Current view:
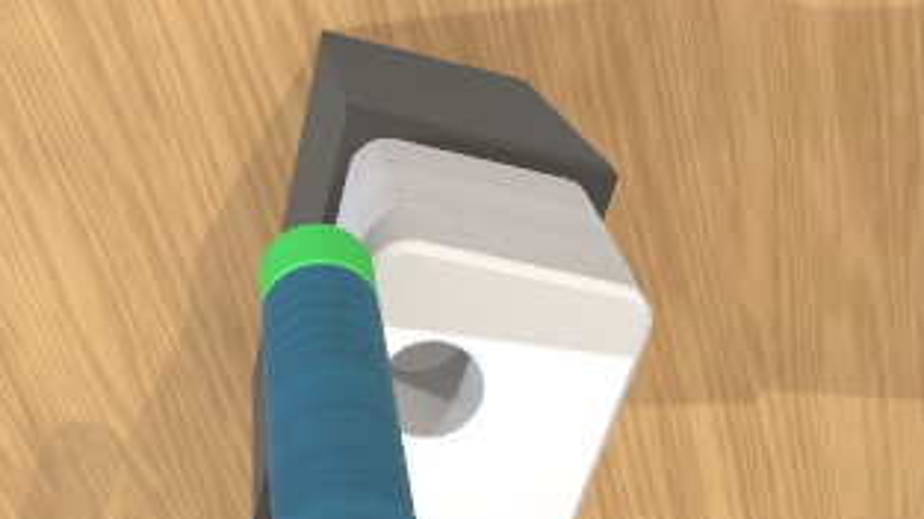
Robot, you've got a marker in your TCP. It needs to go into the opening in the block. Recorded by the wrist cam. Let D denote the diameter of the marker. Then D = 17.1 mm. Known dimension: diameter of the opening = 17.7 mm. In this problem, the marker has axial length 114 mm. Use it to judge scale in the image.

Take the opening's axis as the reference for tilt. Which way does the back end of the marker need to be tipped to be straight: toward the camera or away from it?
The back end needs to be tipped toward the camera.
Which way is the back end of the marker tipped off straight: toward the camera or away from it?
The back end is tipped away from the camera.
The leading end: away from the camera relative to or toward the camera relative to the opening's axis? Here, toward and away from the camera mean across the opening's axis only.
Toward
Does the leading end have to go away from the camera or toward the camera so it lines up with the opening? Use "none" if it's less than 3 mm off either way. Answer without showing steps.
Away
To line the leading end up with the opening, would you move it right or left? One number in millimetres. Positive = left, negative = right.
-15.0
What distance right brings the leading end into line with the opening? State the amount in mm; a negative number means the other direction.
+15.0
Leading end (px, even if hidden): [315, 271]
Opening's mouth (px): [430, 393]
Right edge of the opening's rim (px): [484, 385]
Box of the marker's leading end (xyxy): [265, 226, 365, 314]
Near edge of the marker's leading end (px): [308, 227]
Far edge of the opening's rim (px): [436, 439]
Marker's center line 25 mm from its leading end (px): [327, 373]
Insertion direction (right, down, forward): [-0.07, -0.58, 0.81]
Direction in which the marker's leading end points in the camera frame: [-0.10, -0.71, 0.70]
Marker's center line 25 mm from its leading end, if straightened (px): [320, 346]
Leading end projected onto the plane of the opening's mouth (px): [315, 265]
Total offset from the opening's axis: 28.5 mm
